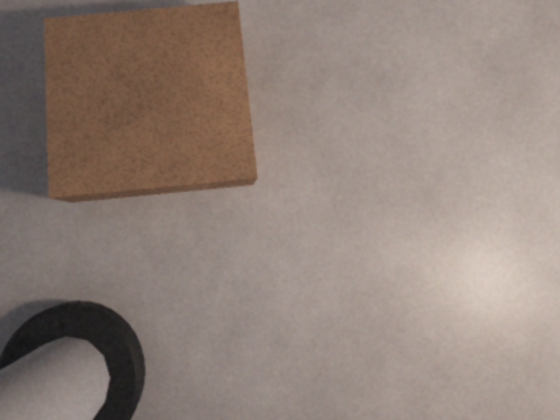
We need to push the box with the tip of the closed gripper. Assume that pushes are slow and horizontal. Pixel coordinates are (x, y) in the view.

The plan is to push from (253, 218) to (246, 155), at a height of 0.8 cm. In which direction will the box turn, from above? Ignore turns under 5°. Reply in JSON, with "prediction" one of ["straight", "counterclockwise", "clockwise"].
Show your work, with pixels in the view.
In the view, it goes mostly up.
The center of mass is at (152, 104). Projected to the push's height, it's at (155, 109).
The push's line passes right of the center of mass.
Pushing up, right of the center of mass, turns it counterclockwise.
Answer: {"prediction": "counterclockwise"}
